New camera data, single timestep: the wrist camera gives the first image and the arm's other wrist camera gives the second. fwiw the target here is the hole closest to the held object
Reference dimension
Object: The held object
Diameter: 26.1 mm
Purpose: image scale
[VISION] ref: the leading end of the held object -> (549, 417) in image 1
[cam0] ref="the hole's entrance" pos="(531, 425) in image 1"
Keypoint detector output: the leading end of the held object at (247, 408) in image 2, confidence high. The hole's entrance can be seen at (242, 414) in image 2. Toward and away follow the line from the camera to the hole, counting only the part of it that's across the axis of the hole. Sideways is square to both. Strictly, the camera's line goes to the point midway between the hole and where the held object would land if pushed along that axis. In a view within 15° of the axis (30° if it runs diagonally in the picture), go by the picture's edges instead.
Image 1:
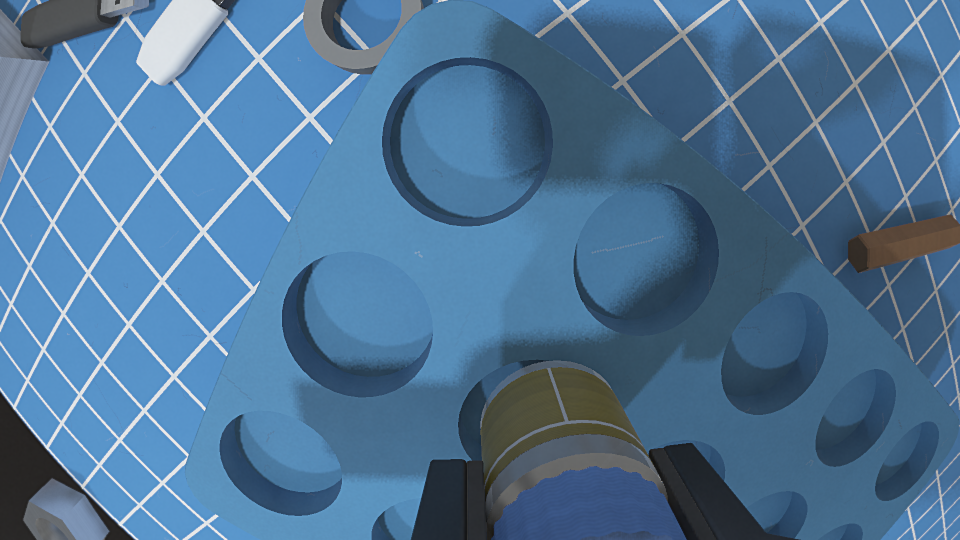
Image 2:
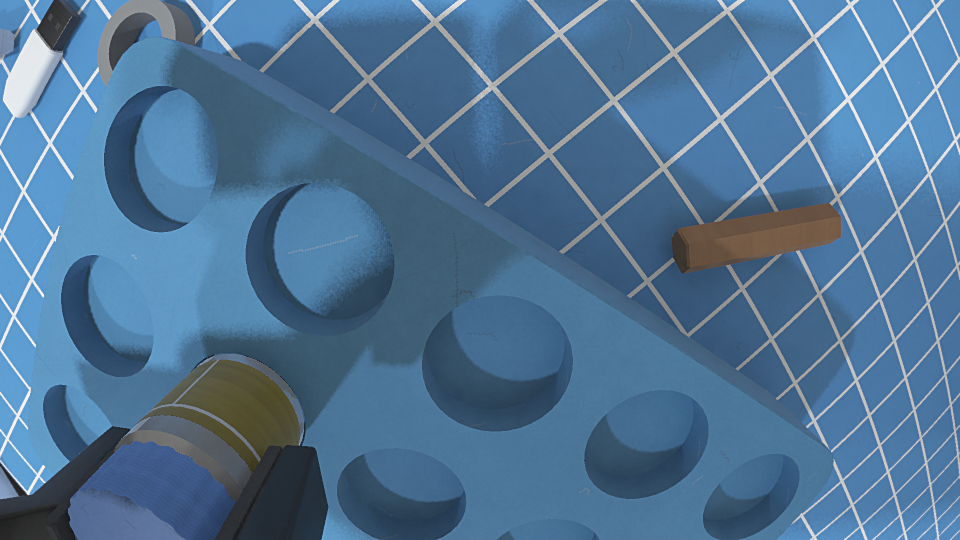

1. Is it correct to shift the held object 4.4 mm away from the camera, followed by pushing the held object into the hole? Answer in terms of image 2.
Yes. It's already straight, so go ahead.
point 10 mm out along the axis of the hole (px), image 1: (537, 454)
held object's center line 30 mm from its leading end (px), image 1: (578, 525)
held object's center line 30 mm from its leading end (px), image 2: (180, 498)
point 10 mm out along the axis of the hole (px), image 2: (224, 439)
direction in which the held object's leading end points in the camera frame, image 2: [-0.02, -0.25, 0.97]
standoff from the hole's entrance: 2.9 mm
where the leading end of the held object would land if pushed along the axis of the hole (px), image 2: (252, 401)
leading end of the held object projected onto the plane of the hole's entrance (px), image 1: (546, 410)
